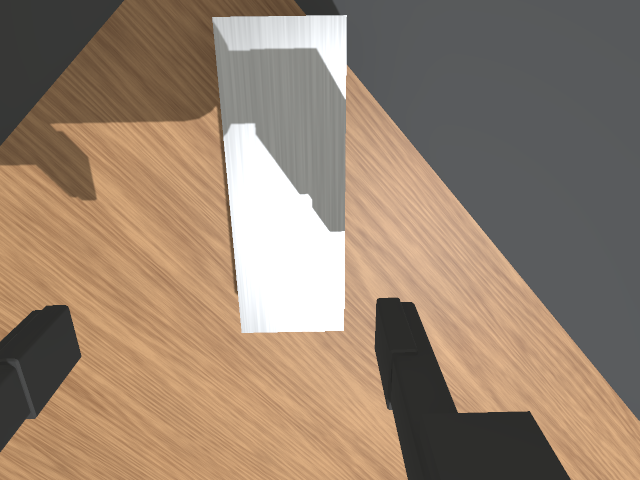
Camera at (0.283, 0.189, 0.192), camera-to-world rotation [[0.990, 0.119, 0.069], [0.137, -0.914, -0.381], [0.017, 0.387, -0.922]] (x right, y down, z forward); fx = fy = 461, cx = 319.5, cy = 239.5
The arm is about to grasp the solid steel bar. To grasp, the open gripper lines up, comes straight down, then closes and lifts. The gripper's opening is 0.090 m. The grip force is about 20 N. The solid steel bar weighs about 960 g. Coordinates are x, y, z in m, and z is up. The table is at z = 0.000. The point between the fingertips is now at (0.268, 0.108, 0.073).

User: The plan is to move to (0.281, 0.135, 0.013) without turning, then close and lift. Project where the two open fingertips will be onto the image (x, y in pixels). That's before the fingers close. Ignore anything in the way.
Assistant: (177, 192) and (400, 187)

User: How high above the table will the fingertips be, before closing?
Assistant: 0.013 m

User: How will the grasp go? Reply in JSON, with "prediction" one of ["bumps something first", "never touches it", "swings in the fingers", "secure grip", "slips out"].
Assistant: {"prediction": "secure grip"}

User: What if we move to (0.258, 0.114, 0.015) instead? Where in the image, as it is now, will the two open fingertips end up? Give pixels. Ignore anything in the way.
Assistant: (117, 235) and (336, 230)

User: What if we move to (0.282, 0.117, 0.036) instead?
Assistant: (161, 256) and (404, 251)

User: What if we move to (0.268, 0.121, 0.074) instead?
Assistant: (72, 293) and (383, 286)

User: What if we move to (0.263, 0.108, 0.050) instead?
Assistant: (93, 292) and (353, 286)

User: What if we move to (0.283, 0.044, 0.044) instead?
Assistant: (156, 424) and (373, 418)

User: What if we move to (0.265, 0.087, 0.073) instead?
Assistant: (69, 385) and (353, 378)

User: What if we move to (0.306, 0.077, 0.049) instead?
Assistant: (214, 373) and (449, 367)

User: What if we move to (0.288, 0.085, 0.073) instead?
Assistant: (143, 396) and (422, 389)
